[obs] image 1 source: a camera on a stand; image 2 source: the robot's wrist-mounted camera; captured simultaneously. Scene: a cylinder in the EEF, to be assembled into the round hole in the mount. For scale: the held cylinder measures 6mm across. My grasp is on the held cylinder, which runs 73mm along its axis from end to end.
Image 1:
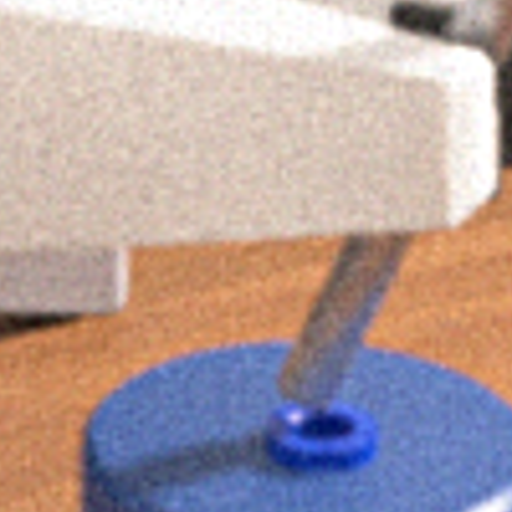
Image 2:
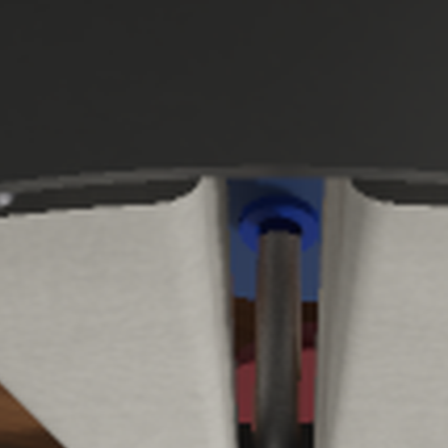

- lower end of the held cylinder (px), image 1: (305, 390)
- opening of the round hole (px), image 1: (322, 426)
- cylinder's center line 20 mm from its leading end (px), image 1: (382, 233)
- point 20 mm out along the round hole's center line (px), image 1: (330, 237)
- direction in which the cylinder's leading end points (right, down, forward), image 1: [-0.37, 0.72, 0.58]
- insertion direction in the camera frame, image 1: [-0.04, 0.88, 0.47]
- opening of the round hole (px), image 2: (279, 232)
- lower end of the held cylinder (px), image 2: (279, 240)
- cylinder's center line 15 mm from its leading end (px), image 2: (277, 343)
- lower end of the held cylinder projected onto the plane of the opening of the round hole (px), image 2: (279, 223)
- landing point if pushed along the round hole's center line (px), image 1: (303, 421)
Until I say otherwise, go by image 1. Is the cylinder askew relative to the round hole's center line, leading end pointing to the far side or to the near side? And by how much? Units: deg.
10.4 deg to the far side
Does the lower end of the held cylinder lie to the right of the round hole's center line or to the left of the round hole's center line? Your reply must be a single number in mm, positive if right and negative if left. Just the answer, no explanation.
-1.8
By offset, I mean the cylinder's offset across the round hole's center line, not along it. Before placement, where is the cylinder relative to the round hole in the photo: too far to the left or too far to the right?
It's too far to the left.
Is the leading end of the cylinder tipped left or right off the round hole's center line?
left
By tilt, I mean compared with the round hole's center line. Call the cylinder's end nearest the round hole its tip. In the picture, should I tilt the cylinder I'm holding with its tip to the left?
No
